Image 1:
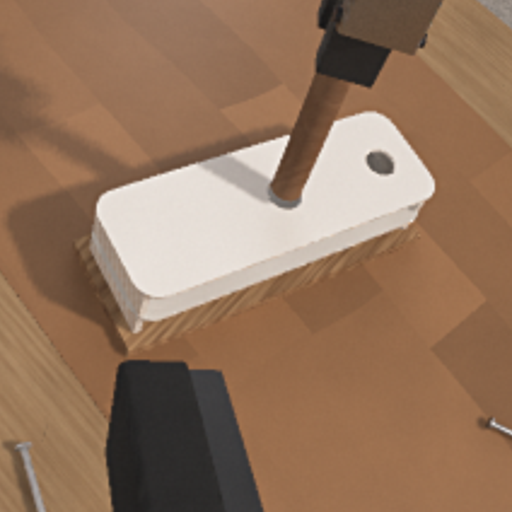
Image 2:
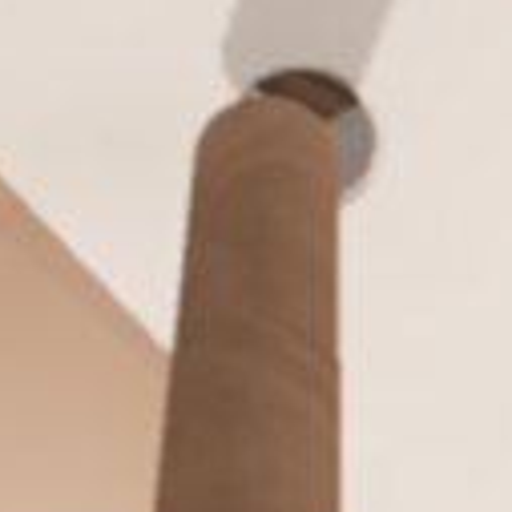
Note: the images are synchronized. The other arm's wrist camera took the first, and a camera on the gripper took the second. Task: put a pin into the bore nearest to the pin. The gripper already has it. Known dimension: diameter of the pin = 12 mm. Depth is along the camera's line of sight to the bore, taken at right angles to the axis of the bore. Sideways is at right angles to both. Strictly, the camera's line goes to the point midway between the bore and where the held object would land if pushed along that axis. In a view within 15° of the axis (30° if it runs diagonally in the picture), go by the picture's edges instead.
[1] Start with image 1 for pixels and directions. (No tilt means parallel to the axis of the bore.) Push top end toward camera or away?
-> toward
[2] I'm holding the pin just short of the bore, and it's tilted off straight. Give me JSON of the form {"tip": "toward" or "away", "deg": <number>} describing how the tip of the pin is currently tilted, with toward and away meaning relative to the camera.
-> {"tip": "toward", "deg": 2.7}
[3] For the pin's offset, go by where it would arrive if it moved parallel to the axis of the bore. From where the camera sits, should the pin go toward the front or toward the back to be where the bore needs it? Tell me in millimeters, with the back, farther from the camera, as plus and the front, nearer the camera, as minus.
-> +2.6 mm
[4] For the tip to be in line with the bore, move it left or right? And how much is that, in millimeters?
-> 0.4 mm right
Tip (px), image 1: (286, 188)
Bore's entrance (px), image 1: (284, 194)
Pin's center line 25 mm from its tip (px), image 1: (305, 144)
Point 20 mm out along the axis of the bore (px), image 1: (299, 162)
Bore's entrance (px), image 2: (301, 141)
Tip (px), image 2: (266, 163)
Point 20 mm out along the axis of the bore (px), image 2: (285, 250)
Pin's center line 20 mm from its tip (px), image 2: (260, 277)
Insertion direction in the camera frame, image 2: [-0.03, -0.55, 0.83]
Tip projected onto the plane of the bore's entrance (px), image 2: (271, 129)
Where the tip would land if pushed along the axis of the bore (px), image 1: (281, 198)
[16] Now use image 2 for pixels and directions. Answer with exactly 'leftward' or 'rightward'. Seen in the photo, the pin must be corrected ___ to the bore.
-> rightward
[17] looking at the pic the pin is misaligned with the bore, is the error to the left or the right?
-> to the left
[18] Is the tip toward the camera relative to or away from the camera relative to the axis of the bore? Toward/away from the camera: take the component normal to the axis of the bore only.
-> Toward
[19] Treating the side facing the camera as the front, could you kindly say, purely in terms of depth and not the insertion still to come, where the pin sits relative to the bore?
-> In front of it
